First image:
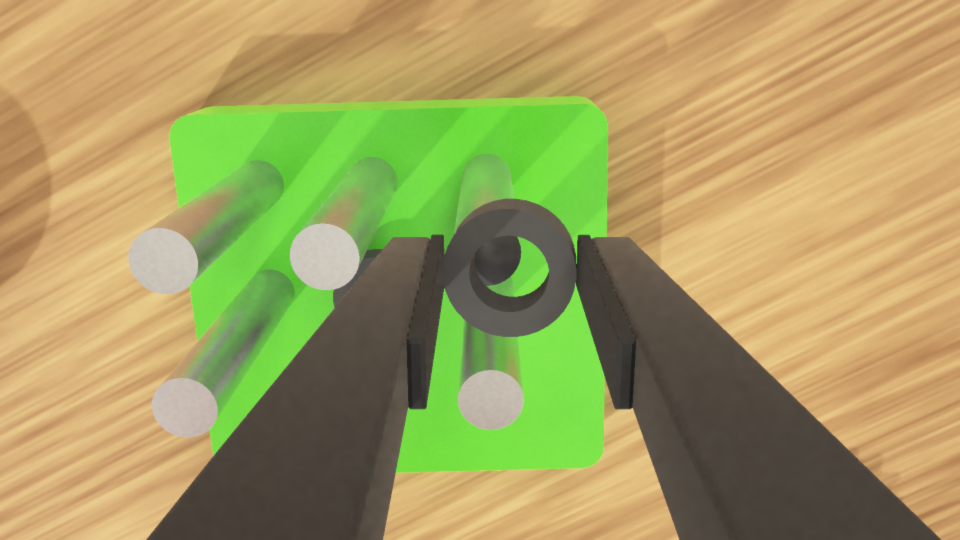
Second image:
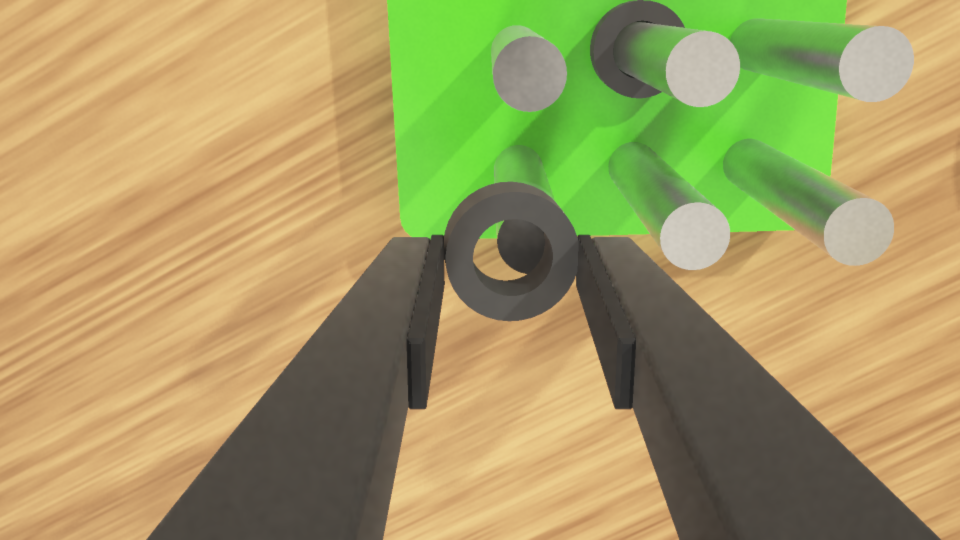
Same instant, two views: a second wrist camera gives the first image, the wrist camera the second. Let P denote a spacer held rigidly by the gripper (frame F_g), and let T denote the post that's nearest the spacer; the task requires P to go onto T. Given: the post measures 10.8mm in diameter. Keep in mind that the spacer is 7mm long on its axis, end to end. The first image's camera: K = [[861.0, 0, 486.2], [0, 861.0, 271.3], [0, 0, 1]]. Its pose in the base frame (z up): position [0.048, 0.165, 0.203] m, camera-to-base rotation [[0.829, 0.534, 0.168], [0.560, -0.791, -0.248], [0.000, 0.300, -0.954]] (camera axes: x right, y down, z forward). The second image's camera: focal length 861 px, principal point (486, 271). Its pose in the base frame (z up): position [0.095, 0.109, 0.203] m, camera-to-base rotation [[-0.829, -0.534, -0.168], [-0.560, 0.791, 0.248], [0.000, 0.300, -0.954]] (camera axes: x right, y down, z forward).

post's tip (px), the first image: (486, 252)
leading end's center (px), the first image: (512, 260)
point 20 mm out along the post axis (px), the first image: (486, 294)
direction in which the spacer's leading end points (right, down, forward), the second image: [-0.10, -0.31, 0.95]
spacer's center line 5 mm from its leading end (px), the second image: (511, 253)
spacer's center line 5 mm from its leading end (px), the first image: (509, 270)
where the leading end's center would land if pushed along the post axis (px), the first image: (511, 255)

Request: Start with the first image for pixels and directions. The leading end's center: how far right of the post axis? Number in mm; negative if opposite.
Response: 3.9

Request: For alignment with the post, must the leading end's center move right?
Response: no
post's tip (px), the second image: (531, 241)

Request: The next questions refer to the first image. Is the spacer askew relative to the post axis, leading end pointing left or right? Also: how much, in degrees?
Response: right, 6°
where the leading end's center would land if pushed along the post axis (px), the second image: (506, 238)
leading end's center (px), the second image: (507, 244)
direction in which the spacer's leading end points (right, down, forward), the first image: [0.10, -0.29, 0.95]

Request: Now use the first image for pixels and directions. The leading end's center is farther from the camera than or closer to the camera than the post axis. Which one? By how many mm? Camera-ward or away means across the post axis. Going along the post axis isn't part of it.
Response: farther, 0.5 mm

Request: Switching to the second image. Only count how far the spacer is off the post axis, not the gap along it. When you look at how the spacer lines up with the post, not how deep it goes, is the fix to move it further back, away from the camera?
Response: Yes

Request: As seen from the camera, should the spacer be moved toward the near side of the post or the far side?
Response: far

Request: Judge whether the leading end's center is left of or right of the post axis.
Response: left

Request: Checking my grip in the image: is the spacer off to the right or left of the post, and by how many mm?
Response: Left, 3.8 mm
